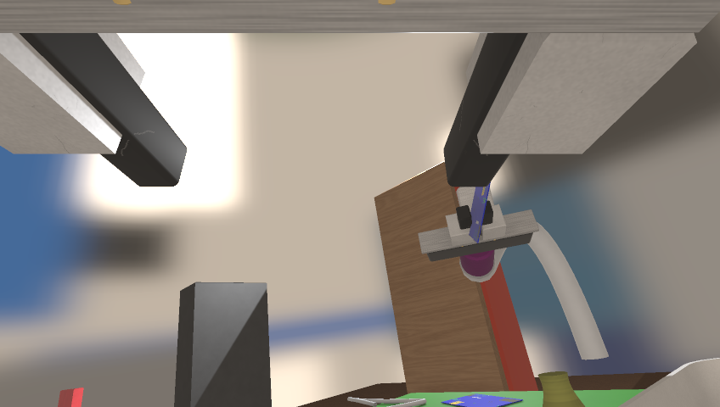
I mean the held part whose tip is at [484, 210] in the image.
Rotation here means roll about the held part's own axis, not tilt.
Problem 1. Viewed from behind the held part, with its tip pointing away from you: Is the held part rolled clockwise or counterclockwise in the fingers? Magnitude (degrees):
counterclockwise, 24°
